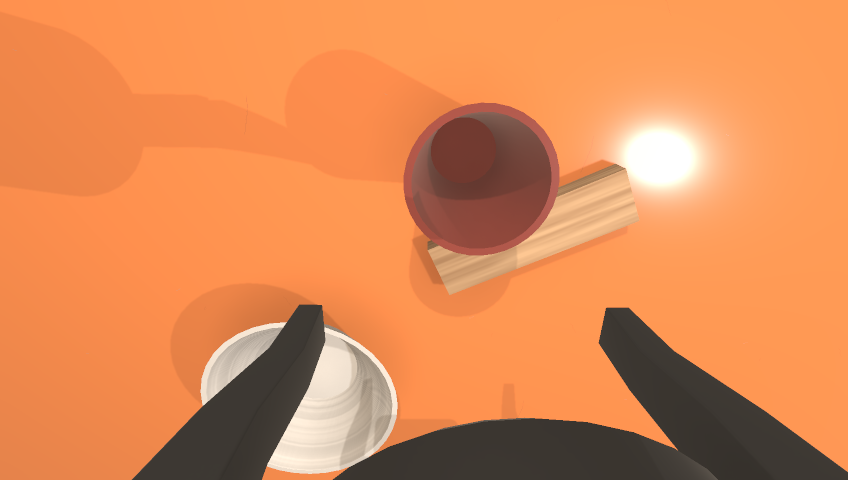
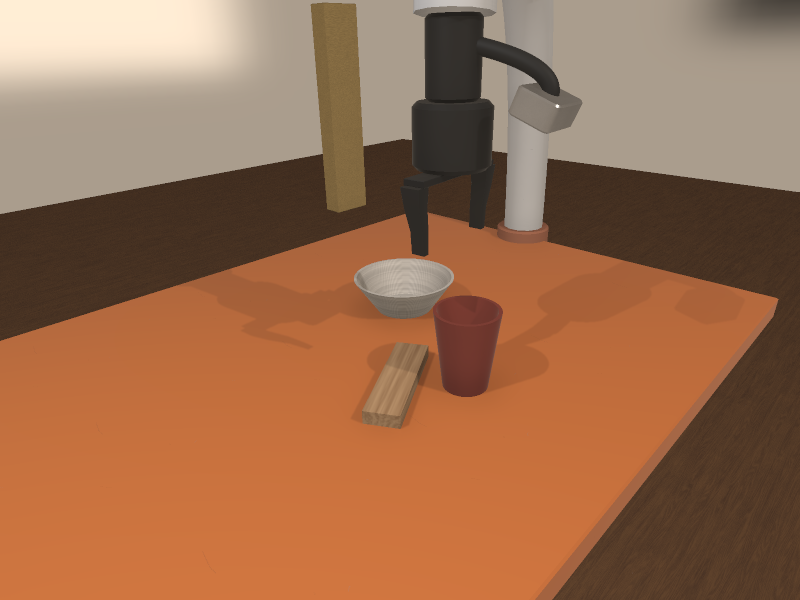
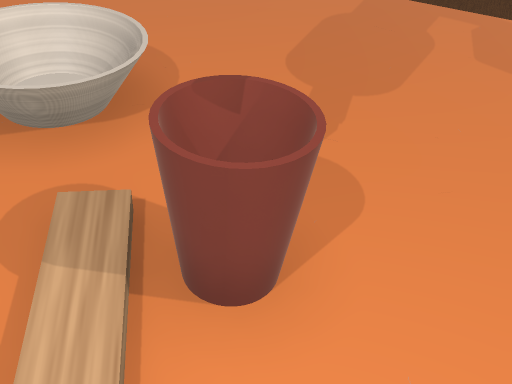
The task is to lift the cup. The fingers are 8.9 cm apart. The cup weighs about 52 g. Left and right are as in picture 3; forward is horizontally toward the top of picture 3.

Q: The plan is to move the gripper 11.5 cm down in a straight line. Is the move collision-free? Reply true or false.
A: true
